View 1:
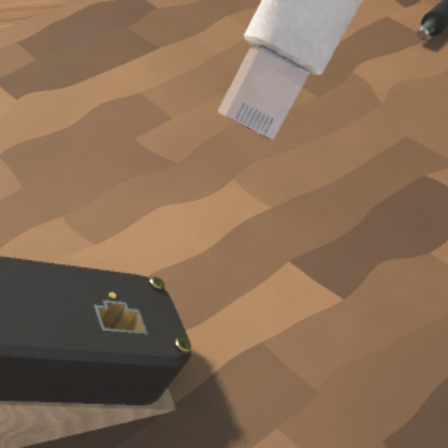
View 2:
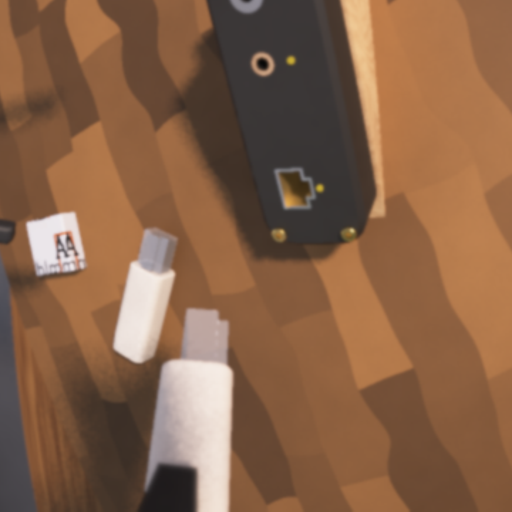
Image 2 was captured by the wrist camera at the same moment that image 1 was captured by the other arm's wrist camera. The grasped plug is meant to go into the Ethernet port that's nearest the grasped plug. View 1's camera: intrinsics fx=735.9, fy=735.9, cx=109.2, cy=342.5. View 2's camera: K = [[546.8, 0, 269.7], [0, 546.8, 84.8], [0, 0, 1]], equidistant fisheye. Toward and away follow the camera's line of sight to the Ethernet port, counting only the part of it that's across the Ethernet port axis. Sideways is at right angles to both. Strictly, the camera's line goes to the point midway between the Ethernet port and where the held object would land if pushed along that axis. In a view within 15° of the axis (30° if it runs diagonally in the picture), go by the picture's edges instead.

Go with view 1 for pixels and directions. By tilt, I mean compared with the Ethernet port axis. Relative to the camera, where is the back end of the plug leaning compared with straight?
Away from the camera
